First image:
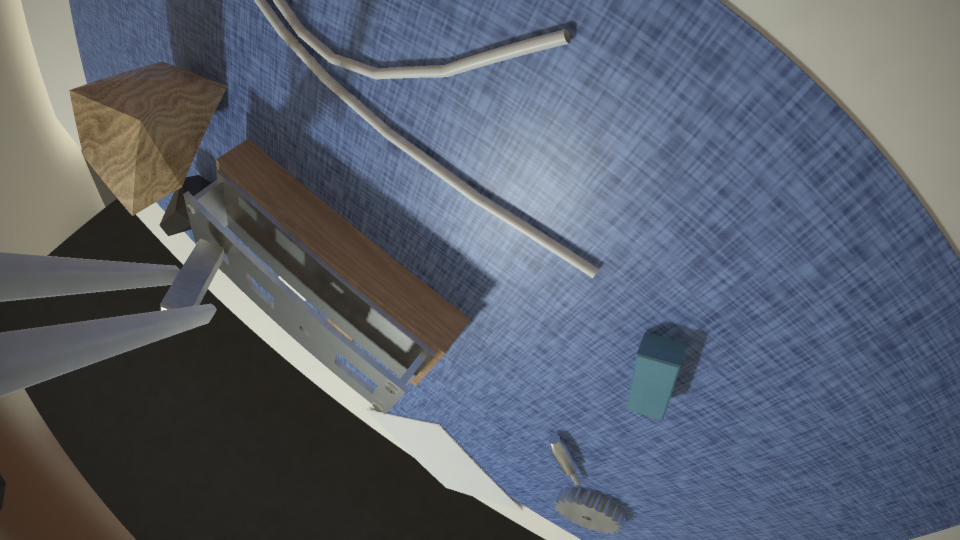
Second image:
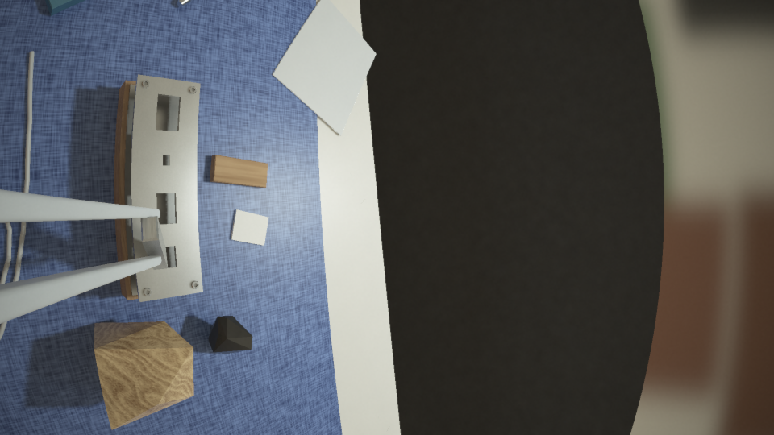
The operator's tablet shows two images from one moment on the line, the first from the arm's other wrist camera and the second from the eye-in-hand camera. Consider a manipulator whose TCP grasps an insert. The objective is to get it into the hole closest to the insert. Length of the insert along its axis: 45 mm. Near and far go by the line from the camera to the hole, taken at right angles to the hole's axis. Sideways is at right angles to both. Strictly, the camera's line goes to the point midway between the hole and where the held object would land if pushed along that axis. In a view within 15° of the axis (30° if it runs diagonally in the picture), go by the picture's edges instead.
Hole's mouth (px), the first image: x=219, y=252
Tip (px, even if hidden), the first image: x=211, y=249
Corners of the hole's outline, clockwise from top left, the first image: x=210, y=238, x=227, y=255, x=229, y=265, x=212, y=249
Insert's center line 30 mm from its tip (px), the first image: x=187, y=292
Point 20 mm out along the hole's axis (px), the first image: x=189, y=278
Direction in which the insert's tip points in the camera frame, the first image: [-0.08, -0.61, 0.79]
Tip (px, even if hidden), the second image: x=159, y=259
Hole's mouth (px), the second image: x=169, y=257
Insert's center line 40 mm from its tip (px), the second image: x=150, y=231
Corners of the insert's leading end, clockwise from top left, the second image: x=153, y=251, x=164, y=249, x=166, y=267, x=155, y=268
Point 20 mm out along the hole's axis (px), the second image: x=180, y=261
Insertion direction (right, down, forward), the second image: [-0.79, 0.00, 0.62]
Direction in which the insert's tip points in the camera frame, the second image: [-0.43, 0.45, 0.79]
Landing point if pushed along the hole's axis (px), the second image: x=158, y=258
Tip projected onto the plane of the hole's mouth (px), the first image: x=218, y=244
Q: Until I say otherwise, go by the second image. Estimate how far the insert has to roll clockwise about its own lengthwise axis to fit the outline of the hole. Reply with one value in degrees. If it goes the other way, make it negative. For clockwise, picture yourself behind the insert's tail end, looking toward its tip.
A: -2
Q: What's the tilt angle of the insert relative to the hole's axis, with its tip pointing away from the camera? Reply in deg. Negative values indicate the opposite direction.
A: 31
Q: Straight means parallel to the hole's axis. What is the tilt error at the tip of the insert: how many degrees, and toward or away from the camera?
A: 31° away from the camera
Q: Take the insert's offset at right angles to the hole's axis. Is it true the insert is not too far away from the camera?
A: Yes
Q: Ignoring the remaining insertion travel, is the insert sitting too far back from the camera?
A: No.
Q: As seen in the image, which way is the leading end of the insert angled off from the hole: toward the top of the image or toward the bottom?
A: bottom
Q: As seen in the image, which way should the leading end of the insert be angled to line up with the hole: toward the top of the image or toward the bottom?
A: top
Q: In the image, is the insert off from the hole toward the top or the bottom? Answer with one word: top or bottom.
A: bottom
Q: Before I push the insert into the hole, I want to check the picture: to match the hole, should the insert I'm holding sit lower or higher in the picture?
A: higher
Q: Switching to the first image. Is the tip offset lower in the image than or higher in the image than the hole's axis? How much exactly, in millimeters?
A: Higher, 3.6 mm
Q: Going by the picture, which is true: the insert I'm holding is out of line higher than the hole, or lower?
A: higher
